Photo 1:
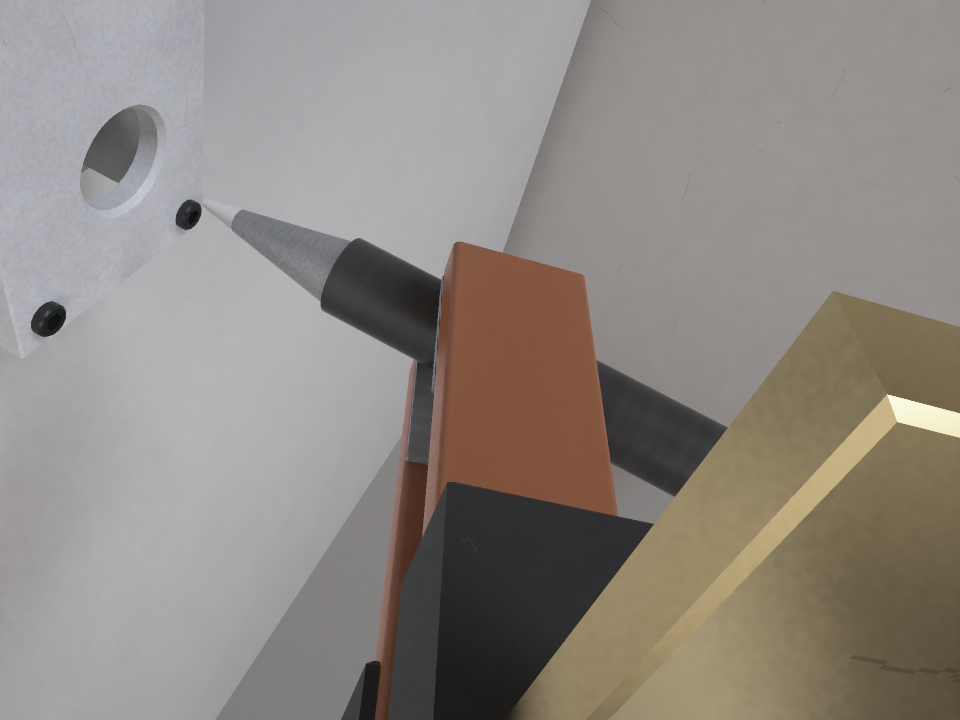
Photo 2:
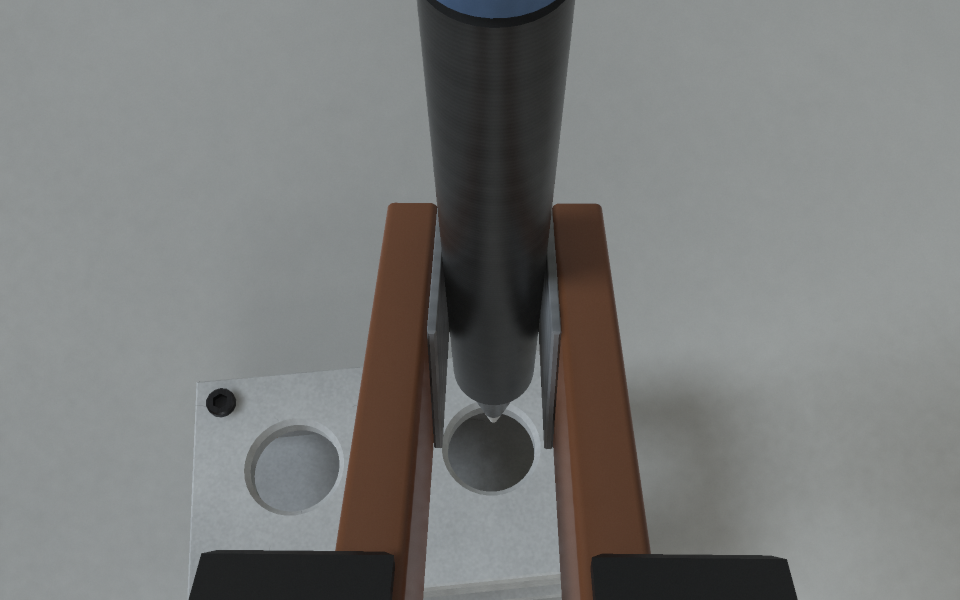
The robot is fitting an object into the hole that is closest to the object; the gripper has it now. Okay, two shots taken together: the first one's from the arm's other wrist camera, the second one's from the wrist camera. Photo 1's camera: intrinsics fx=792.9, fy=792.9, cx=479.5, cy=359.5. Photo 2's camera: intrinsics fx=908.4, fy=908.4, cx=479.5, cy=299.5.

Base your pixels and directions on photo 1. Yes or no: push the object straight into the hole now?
Yes. It's lined up and straight, so guide it straight in.
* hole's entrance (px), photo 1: [125, 163]
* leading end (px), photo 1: [204, 202]
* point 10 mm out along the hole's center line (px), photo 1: [178, 190]
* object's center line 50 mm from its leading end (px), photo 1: [480, 346]
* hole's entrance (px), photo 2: [491, 446]
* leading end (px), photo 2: [493, 419]
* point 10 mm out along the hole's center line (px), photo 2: [491, 430]
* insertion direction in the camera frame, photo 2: [0.01, 0.44, 0.90]
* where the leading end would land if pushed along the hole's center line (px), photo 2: [492, 442]
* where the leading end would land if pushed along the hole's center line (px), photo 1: [129, 163]
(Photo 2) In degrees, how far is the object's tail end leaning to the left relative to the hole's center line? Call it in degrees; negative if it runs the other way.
0
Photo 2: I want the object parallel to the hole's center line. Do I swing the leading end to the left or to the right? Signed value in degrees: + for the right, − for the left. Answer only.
0
